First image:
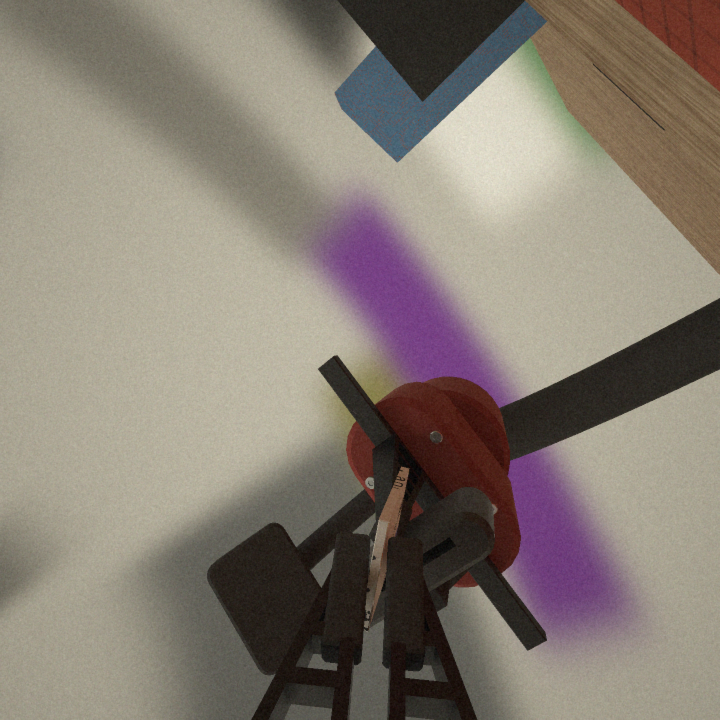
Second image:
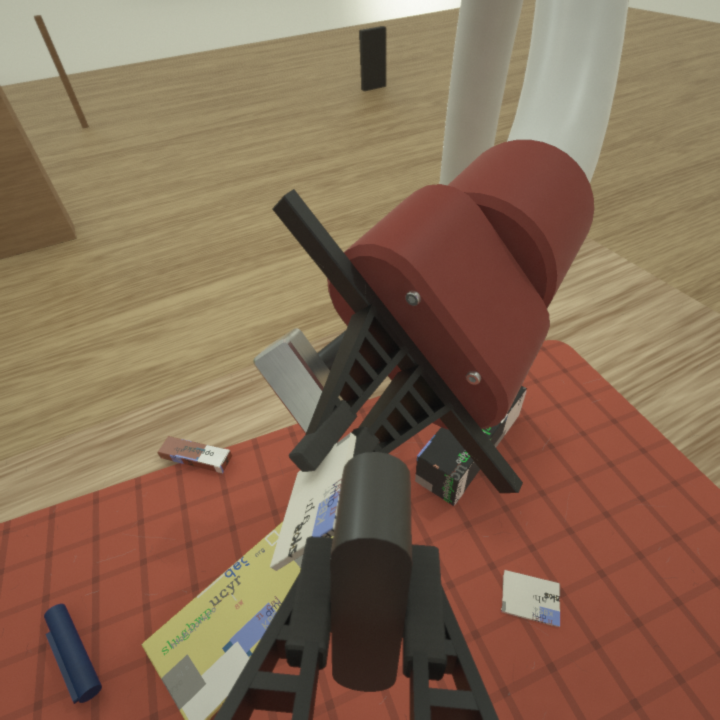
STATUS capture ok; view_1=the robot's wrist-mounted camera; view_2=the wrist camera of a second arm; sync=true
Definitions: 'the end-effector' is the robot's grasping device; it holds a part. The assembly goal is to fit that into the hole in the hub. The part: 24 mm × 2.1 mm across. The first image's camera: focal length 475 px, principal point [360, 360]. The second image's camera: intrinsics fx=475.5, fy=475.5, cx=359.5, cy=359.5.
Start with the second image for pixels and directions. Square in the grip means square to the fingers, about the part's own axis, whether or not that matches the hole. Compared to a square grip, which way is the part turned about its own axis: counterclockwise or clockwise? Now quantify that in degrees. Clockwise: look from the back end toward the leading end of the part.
clockwise, 7°
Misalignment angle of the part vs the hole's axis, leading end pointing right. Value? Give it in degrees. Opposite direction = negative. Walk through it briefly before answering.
Leading end at [303, 551]
30 mm back along its center line: [324, 459]
If it were straight, that would be at [321, 459]
The difference has a component of 3.7 px right
At about 3.47 px/mm, that's 3.7 / 3.47 = 1.1 mm
Its back end leans asin(1.1 / 30) = 2° that way, so its leading end points left
So: -2
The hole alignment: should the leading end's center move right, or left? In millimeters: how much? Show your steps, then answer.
Leading end at [303, 551], hole at [364, 543]
Gap along the axis ≈ 0.5 mm
Pushed straight in, it lands at [302, 552]
Its miss has a component of 60.5 px left
Scale that way ≈ 4.32 px/mm
Offset = 60.5 / 4.32 = 14.0 mm
So: right, 14.0 mm
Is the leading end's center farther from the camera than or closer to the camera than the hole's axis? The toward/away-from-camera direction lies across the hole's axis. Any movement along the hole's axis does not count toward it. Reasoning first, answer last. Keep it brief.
The second image: leading end at [303, 551], hole at [364, 543]
The first image: leading end at [397, 510], hole at [415, 565]
Let g be the gap along the axis, d the offset away from the second image's camera, and s the offset to the right in the second image
s ≈ -14.0 mm
In the second image it looks -2.9 mm out along the axis: 0.81 g - 0.58 d - 0.04 s = -2.9
In the first image it looks -8.1 mm across the axis (right is positive): 0.54 d + 0.84 s = -8.1
Solving: g = 0.6 mm, d = 6.8 mm
So: farther
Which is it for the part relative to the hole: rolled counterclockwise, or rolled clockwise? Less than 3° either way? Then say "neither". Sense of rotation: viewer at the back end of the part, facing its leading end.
counterclockwise
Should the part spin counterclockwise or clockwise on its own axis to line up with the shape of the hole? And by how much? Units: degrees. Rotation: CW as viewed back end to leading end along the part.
clockwise, 41°
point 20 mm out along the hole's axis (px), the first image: [403, 609]
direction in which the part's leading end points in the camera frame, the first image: [0.22, -0.11, 0.97]
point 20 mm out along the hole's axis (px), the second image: [370, 477]
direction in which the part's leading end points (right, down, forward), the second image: [-0.11, 0.54, -0.83]
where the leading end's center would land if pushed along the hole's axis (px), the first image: [397, 509]
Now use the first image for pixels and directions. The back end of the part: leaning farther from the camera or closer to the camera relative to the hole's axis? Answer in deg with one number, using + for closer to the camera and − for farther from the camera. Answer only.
-1
